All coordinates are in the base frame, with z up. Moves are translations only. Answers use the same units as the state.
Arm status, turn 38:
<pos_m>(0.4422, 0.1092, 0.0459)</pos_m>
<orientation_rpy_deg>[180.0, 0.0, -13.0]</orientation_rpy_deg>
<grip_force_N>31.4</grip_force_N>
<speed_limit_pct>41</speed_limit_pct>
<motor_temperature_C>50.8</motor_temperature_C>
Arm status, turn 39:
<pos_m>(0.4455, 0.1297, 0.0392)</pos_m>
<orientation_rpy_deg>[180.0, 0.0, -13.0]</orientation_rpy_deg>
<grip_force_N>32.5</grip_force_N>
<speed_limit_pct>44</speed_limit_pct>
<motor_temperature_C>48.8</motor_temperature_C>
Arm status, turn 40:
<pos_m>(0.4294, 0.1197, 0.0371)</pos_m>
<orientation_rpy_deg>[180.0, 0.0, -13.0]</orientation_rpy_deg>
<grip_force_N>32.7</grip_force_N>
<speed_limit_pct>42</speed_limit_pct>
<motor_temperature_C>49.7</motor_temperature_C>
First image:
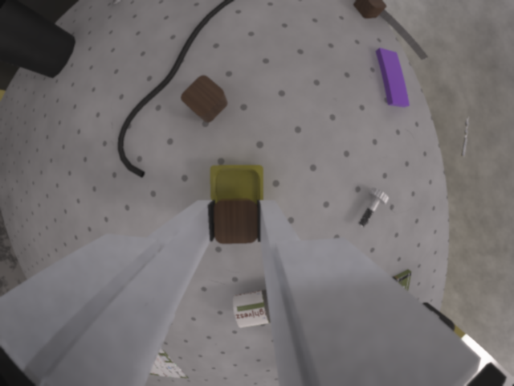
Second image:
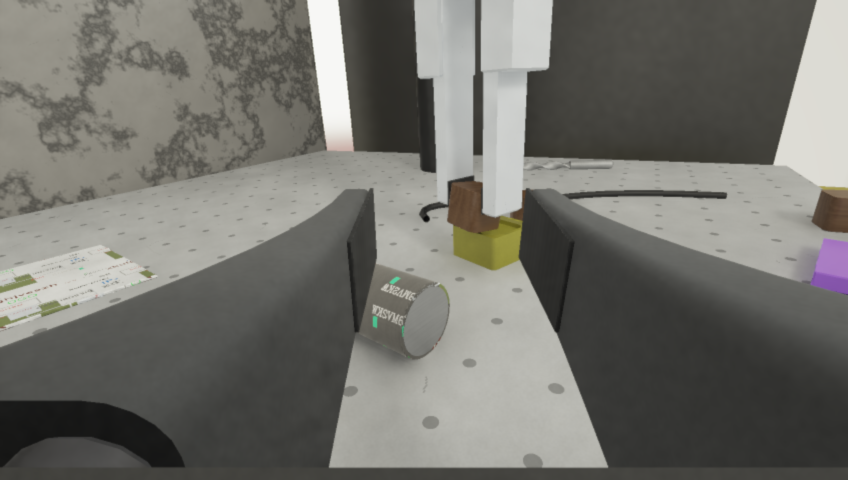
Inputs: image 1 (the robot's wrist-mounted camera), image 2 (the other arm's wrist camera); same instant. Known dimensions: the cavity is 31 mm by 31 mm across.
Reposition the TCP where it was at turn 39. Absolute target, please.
(0.4455, 0.1297, 0.0392)

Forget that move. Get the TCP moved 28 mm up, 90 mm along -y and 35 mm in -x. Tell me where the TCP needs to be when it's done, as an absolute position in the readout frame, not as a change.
(0.3944, 0.0297, 0.0651)
